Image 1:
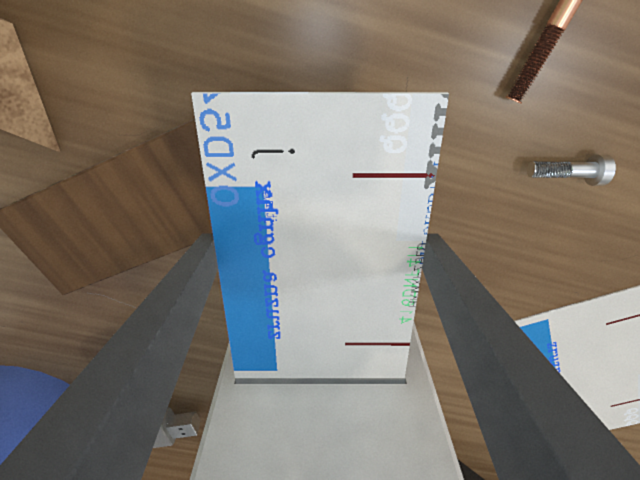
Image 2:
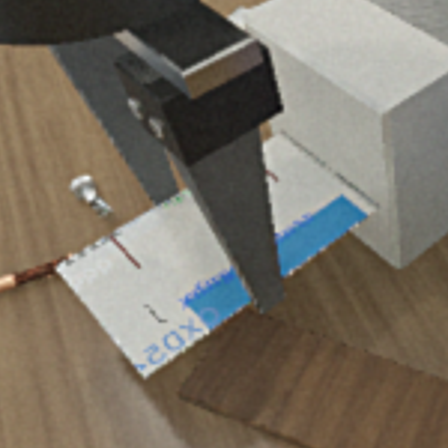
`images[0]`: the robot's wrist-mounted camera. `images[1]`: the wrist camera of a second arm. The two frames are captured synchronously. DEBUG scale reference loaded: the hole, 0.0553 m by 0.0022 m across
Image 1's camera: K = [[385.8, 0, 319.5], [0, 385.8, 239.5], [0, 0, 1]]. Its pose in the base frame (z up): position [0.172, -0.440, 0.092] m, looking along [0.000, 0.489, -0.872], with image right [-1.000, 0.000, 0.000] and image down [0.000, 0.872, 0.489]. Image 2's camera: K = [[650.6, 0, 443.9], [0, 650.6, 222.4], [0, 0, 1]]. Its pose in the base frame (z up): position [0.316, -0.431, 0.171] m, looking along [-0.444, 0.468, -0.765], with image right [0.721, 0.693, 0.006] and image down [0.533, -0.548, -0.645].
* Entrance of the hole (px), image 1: (320, 381)
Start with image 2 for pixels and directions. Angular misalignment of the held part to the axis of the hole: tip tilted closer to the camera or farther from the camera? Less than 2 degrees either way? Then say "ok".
ok
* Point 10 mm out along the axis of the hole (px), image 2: (306, 182)
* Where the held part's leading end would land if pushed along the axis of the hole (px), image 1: (319, 381)
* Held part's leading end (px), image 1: (319, 377)
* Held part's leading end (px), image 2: (325, 170)
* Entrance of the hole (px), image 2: (328, 167)
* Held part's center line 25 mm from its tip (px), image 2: (267, 208)
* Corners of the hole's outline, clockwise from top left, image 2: (281, 129), (380, 205), (380, 210), (282, 134)
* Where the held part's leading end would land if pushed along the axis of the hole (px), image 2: (329, 168)
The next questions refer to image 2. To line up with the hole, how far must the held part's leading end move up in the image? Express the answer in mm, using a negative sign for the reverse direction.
0
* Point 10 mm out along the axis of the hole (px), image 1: (320, 358)
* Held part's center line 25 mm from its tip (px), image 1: (319, 316)
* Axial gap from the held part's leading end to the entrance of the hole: 2 mm
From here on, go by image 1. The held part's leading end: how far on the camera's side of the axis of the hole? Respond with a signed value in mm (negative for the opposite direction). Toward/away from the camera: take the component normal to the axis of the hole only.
0
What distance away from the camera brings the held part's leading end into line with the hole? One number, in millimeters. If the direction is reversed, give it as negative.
0
